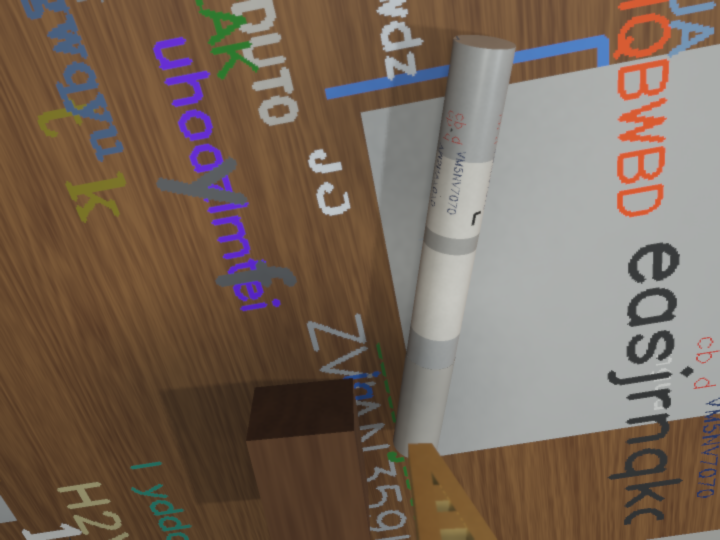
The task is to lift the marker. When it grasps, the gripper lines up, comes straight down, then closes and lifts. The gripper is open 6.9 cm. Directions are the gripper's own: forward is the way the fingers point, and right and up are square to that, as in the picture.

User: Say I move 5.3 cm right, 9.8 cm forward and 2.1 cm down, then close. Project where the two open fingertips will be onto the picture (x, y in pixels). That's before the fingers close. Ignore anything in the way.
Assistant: (328, 267) and (552, 256)

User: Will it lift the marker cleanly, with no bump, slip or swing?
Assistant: Yes.
